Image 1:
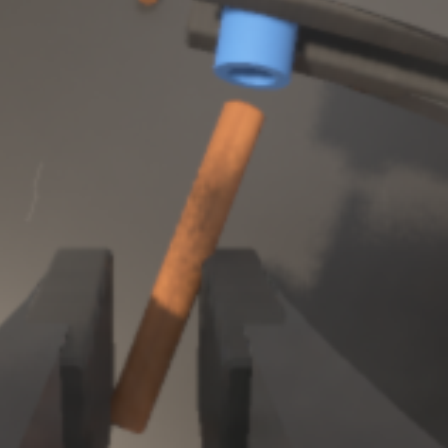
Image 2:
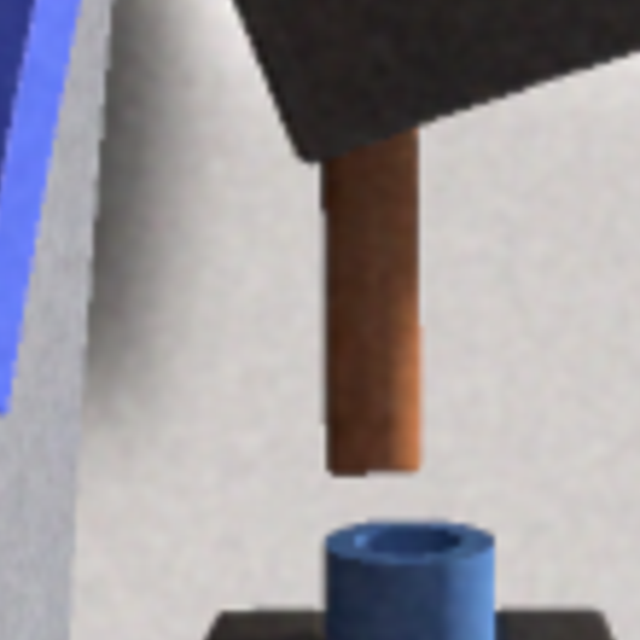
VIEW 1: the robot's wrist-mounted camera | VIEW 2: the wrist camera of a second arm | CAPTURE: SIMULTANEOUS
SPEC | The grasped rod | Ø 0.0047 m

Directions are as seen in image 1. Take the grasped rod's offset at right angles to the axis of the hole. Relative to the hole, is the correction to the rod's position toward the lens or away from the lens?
Toward the lens
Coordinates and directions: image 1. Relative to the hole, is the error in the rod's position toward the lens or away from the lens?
Away from the lens
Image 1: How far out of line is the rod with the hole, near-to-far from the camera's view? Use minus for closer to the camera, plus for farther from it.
+1.7 mm
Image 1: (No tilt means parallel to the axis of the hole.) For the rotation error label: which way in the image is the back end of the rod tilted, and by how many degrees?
Left, 11.8°
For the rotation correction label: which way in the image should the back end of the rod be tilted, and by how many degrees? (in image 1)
Right, 11.8°
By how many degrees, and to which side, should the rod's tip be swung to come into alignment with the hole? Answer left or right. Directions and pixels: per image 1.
11.8 degrees, left
